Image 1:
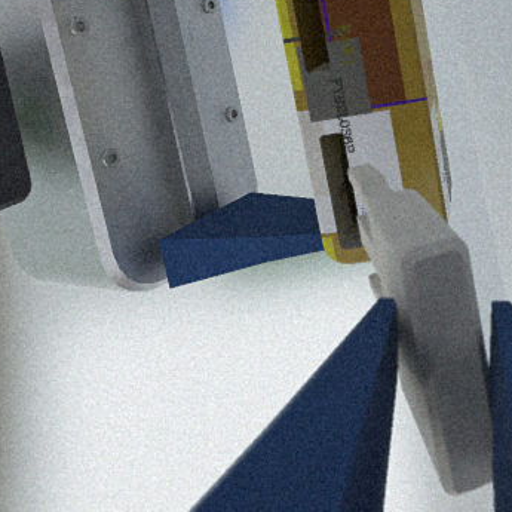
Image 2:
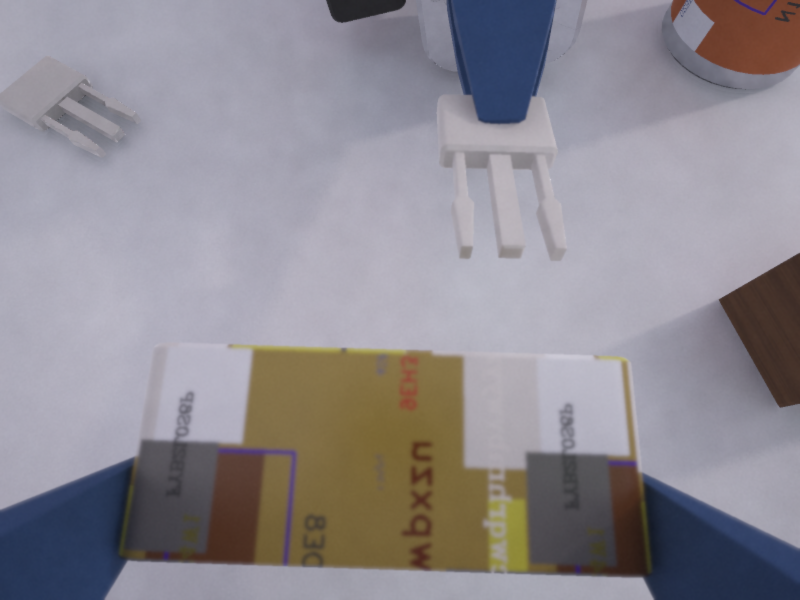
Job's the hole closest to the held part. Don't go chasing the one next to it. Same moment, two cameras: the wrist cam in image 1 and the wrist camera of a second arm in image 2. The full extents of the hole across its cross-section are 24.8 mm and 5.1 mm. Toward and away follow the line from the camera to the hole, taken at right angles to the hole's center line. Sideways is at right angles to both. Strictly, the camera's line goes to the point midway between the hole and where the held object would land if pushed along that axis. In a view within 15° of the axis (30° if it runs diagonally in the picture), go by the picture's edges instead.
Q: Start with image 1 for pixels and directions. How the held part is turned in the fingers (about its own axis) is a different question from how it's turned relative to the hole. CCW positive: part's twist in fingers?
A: +11°

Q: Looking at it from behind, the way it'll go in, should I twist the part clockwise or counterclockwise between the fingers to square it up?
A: clockwise

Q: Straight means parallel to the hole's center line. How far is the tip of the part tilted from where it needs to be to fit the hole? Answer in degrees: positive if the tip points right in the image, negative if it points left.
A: -15°

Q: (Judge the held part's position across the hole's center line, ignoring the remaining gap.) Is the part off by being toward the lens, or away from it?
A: Toward the lens, 5 mm.

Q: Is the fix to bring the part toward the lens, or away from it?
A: Away from the lens, 5 mm.

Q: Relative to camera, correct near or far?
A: Far

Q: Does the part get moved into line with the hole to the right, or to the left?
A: left

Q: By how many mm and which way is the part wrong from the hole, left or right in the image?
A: 8 mm right

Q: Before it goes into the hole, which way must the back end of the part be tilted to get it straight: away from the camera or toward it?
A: The back end must be tilted 11° away from the camera.

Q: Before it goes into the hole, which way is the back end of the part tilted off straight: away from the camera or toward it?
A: The back end is tilted 11° toward the camera.
